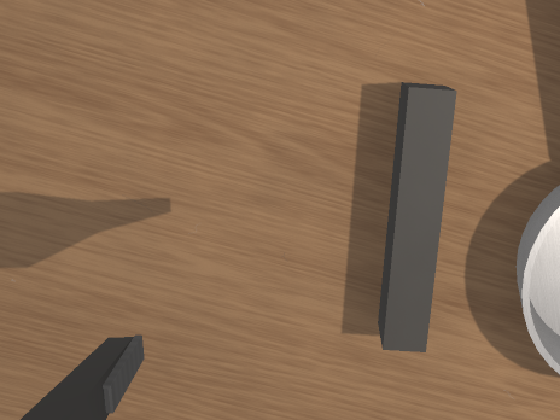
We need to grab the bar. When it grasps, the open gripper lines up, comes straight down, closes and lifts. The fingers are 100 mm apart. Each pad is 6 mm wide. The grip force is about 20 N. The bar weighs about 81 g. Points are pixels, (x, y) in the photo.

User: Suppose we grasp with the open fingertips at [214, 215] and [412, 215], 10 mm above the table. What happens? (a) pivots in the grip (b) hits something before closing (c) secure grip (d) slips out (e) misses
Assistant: b
